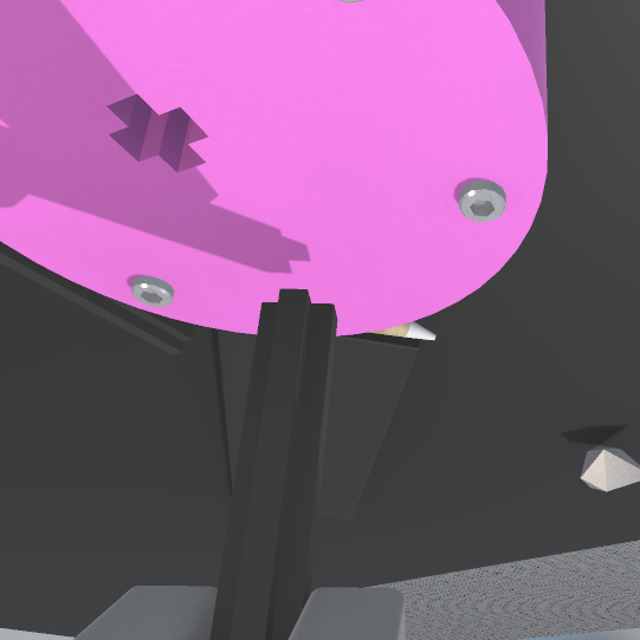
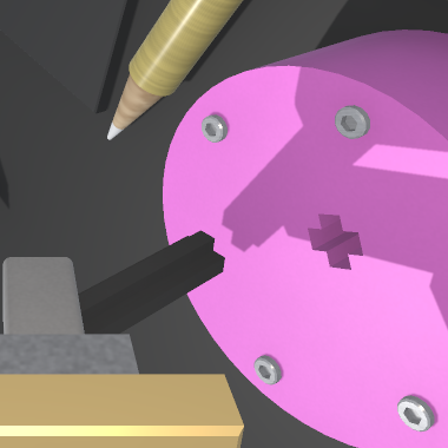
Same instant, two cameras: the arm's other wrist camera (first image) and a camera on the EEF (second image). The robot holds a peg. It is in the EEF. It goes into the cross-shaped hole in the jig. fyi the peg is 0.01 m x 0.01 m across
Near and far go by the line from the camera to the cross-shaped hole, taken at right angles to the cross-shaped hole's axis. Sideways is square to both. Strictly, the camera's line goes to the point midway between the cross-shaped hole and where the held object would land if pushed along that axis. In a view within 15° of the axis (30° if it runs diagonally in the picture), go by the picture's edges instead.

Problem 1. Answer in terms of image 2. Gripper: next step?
Tilt the peg's tail end 3 degrees toward the top of the picture, pivoting on its tip. Roll it 25 degrees anticlockwise, as seen from its tail end. Shift the peg 9.4 mm toward the bottom of the picture and 24.7 mm toward the viewer. Then guide it straight in.
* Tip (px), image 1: (300, 310)
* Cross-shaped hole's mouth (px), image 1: (158, 135)
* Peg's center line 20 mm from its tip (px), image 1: (284, 436)
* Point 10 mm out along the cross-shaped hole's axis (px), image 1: (141, 203)
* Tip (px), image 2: (205, 253)
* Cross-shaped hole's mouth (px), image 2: (334, 241)
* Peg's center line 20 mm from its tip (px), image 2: (142, 288)
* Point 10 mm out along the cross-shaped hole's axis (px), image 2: (303, 258)
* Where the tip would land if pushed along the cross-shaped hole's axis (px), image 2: (230, 241)
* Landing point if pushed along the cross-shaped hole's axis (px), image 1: (306, 261)
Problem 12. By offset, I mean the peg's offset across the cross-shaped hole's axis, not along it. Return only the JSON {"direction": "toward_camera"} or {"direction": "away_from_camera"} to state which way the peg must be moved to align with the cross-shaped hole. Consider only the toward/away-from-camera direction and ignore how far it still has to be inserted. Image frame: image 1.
{"direction": "toward_camera"}
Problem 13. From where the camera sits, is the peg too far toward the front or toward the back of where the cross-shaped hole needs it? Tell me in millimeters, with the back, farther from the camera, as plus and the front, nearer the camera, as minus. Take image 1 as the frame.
+16.7 mm
